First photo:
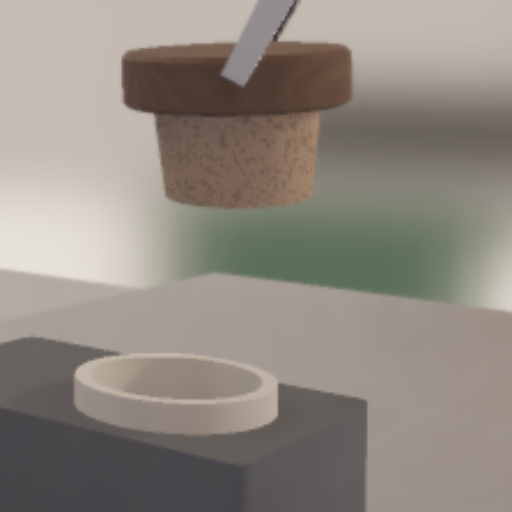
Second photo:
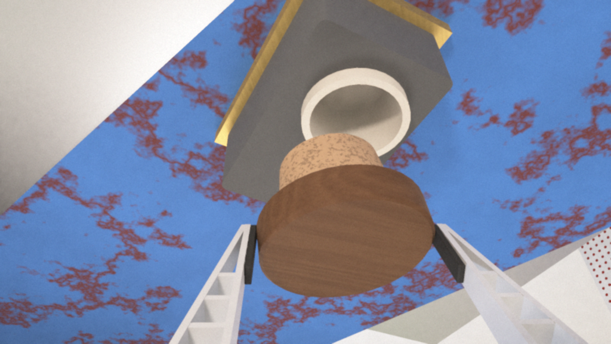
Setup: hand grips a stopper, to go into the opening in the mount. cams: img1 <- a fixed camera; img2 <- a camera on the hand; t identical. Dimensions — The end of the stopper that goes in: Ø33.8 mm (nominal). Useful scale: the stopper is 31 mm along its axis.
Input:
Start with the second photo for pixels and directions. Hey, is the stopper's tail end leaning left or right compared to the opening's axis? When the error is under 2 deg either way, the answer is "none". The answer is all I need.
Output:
right
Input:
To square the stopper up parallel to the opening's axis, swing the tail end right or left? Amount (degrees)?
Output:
6 deg left
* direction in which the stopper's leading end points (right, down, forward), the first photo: [0.04, 1.00, 0.09]
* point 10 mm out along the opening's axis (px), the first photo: (176, 326)
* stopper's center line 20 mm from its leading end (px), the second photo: (341, 222)
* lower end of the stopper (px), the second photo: (329, 169)
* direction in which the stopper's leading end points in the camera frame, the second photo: [-0.14, -0.73, 0.67]
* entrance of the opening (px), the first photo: (175, 376)
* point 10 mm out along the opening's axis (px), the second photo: (358, 140)
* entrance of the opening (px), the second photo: (355, 122)
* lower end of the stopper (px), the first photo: (237, 193)
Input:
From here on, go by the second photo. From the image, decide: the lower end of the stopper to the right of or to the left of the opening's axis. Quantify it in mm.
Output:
10.8 mm left
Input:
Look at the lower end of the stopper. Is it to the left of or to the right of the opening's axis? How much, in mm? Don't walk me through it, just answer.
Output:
10.8 mm left
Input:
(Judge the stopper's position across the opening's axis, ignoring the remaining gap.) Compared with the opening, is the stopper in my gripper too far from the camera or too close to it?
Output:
It's too close to the camera.
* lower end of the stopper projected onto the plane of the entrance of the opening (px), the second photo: (322, 98)
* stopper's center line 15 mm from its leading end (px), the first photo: (236, 123)
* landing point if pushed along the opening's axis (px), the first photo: (234, 365)
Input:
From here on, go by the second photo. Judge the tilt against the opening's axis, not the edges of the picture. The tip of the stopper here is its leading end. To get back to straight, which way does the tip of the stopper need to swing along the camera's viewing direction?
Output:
Away from the camera
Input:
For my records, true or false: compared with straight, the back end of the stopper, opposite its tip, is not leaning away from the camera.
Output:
False
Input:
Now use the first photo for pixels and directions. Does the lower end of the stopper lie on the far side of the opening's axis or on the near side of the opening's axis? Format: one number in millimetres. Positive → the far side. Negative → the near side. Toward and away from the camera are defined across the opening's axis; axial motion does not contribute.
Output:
12.4
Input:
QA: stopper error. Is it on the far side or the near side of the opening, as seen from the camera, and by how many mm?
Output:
Far side, 12.4 mm
